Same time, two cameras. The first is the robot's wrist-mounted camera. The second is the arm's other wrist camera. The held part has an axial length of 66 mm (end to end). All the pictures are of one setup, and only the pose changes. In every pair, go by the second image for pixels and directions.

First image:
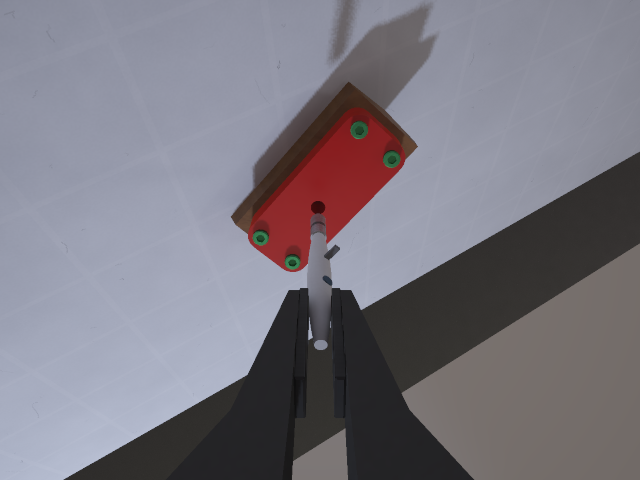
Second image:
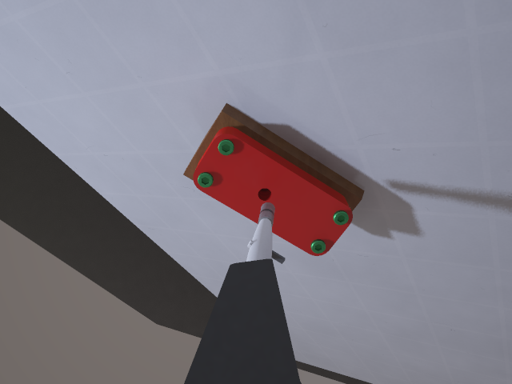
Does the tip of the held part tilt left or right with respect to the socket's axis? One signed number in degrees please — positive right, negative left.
5
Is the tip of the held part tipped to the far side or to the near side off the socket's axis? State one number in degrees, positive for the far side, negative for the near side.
-1
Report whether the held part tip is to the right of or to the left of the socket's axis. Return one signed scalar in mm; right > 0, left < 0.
1
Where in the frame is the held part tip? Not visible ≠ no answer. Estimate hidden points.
(268, 207)
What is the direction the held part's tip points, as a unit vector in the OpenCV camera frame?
[0.10, -0.39, 0.92]

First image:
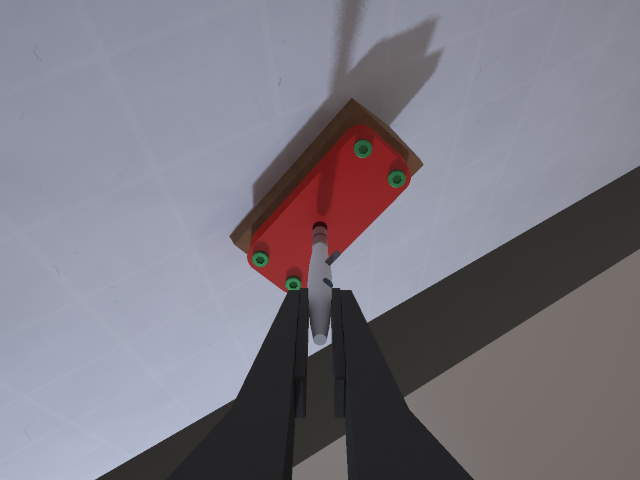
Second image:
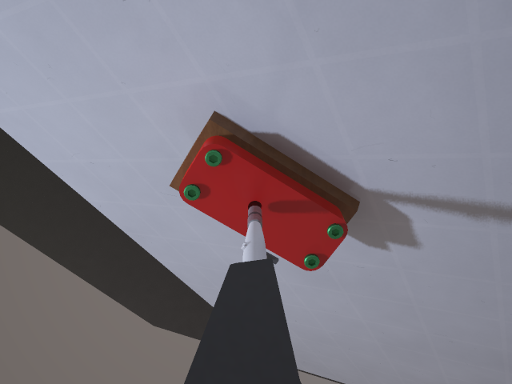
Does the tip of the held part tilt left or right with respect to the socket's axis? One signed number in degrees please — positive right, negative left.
0
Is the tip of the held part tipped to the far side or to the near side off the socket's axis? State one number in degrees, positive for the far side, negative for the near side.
0
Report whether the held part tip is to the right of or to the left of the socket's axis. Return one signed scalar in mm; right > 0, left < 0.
0
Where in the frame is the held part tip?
(255, 210)
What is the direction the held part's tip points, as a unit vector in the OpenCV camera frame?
[0.00, -0.36, 0.93]
